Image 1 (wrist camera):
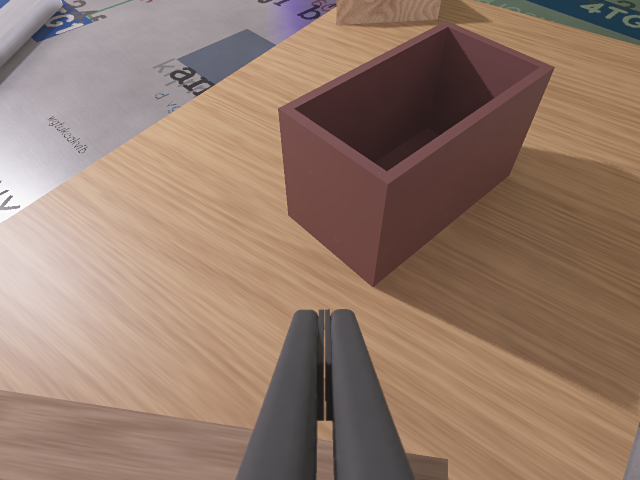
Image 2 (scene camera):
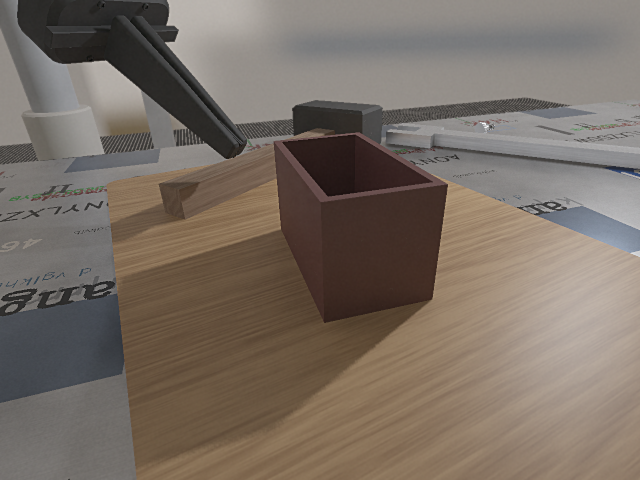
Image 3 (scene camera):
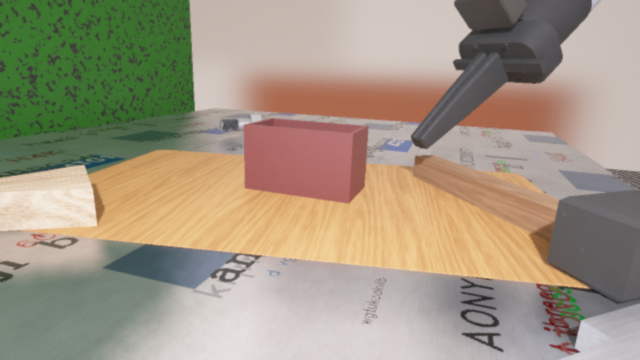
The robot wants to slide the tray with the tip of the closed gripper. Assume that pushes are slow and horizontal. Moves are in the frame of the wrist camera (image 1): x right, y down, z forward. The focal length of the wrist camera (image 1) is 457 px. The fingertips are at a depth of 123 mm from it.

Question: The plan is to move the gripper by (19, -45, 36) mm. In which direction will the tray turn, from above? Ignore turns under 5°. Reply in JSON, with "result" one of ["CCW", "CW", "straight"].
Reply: {"result": "straight"}

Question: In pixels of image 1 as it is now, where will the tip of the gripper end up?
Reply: (377, 181)

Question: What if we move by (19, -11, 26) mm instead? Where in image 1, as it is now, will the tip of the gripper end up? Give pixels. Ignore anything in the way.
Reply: (381, 281)

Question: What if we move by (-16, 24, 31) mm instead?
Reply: (276, 384)

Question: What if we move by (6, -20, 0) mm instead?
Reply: (348, 257)

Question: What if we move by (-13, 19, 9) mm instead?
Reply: (280, 389)
